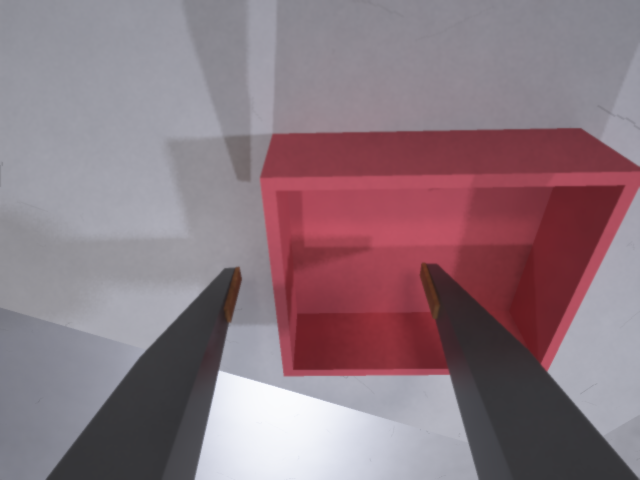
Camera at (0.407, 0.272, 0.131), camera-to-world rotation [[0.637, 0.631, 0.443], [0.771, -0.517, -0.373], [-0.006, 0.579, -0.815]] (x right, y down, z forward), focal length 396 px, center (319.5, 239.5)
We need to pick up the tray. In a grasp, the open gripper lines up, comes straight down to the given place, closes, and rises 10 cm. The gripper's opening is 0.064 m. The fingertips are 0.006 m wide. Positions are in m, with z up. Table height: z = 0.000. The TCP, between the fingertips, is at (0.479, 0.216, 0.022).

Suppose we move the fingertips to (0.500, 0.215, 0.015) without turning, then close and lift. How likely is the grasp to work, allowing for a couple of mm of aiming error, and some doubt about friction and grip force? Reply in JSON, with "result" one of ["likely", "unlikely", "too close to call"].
{"result": "too close to call"}
